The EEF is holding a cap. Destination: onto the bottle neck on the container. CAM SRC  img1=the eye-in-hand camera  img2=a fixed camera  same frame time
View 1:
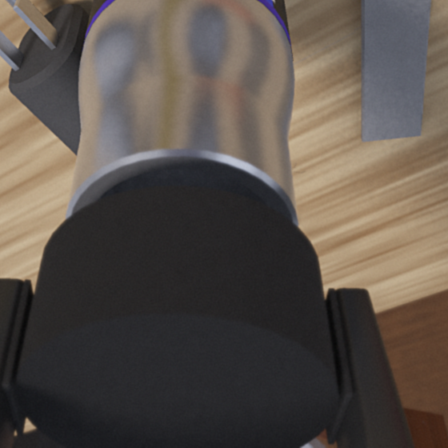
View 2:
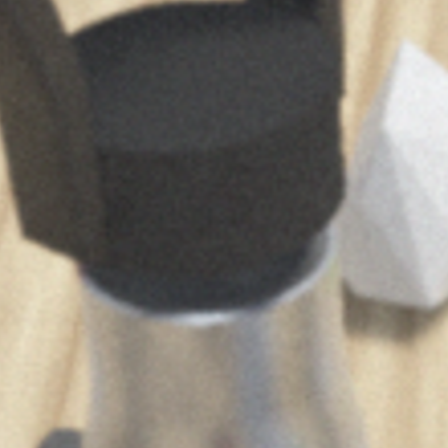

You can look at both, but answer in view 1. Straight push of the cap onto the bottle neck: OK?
Yes. It's lined up and straight, so push it straight on.
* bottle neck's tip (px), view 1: (181, 236)
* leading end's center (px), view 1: (179, 280)
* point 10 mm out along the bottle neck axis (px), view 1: (179, 291)
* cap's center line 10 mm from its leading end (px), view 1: (178, 340)
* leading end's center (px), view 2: (197, 195)
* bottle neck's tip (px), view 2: (204, 244)
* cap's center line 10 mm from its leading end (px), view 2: (190, 132)
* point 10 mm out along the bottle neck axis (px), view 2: (198, 182)
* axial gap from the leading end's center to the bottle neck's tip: 8 mm
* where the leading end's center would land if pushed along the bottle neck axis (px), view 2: (201, 242)
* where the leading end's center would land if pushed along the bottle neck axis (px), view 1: (181, 239)
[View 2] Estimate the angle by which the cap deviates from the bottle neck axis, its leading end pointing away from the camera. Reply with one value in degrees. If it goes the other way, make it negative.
0
